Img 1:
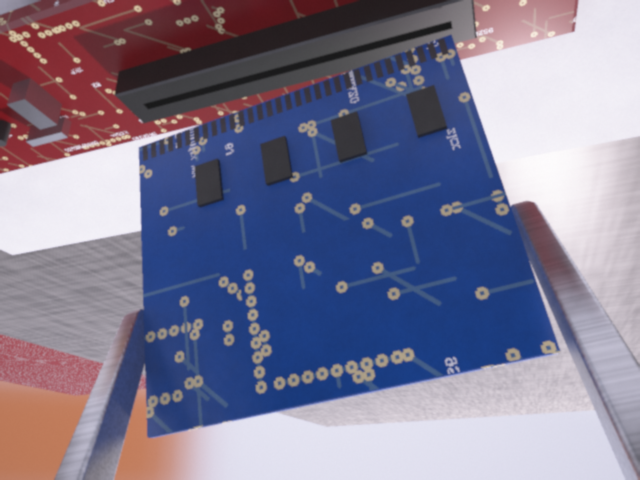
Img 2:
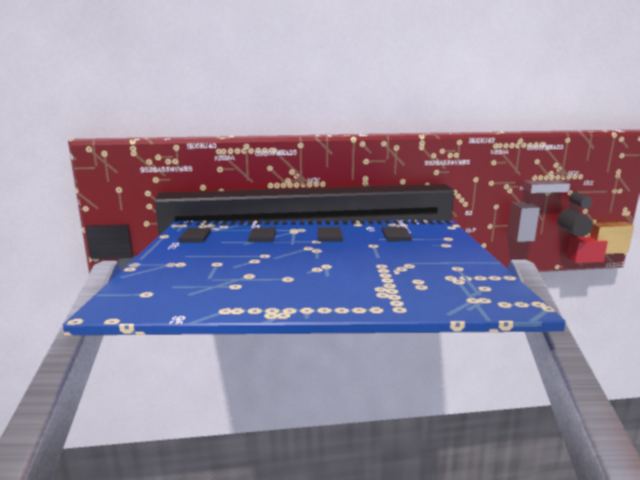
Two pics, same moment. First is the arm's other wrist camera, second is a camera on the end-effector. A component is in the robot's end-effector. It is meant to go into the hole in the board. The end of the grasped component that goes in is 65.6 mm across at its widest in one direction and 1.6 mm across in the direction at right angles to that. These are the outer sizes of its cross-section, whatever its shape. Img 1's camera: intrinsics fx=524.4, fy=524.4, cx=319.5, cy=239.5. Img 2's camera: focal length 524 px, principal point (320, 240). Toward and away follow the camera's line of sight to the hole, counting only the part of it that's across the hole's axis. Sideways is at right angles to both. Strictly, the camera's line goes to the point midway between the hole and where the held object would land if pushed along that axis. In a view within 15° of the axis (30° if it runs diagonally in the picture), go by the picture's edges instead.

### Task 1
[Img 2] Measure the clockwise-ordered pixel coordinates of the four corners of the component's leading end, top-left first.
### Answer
(179, 221), (447, 220), (447, 226), (180, 228)
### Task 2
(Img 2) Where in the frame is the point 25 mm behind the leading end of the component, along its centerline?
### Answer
(314, 255)
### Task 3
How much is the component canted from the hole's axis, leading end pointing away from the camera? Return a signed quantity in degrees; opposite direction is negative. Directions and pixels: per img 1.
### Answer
-2
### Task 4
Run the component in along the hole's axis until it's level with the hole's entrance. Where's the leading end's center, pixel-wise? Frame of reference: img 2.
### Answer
(310, 215)
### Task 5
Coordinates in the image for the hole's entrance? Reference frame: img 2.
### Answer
(310, 215)
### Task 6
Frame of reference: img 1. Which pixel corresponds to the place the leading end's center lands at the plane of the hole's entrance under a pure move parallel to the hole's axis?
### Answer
(284, 69)
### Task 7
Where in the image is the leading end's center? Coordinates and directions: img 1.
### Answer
(284, 96)
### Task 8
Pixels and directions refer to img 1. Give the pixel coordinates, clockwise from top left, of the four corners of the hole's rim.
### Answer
(146, 103), (446, 22), (447, 30), (151, 108)
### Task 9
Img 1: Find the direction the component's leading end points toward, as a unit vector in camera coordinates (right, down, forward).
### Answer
[-0.16, -0.91, 0.39]
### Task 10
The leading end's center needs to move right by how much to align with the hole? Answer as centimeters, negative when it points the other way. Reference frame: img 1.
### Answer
0.0
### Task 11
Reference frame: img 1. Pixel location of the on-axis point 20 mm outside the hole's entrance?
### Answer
(284, 151)
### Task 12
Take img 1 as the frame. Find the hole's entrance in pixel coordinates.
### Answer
(285, 69)
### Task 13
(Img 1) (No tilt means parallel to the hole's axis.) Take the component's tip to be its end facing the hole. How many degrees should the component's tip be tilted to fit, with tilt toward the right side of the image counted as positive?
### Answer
8°
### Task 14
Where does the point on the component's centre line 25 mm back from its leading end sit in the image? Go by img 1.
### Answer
(303, 209)
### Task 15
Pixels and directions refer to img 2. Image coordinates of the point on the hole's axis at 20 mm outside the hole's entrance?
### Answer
(321, 243)
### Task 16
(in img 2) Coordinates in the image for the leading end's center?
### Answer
(314, 224)
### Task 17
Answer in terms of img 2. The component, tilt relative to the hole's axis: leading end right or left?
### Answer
right
